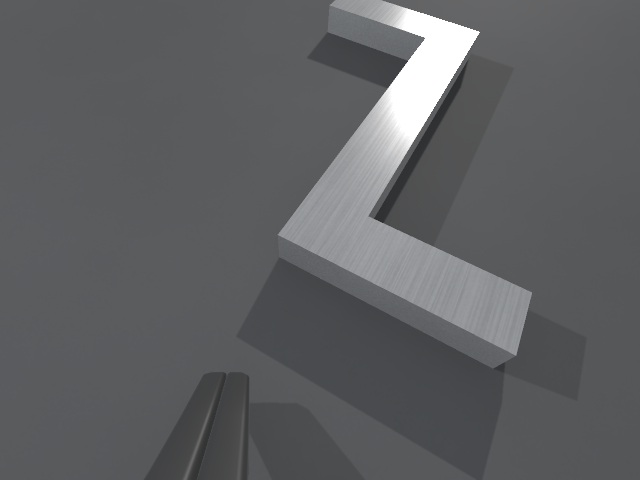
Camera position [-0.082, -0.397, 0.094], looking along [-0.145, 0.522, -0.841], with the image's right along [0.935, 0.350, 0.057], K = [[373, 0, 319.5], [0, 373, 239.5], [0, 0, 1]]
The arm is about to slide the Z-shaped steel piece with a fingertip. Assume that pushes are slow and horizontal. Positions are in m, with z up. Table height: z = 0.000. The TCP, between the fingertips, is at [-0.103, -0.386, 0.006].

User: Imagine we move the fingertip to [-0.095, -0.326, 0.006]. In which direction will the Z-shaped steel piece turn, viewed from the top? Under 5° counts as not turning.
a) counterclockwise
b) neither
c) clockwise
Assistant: b

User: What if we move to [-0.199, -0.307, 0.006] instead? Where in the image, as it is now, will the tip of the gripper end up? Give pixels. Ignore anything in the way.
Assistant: [96, 76]

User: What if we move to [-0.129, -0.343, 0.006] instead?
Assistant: [218, 204]
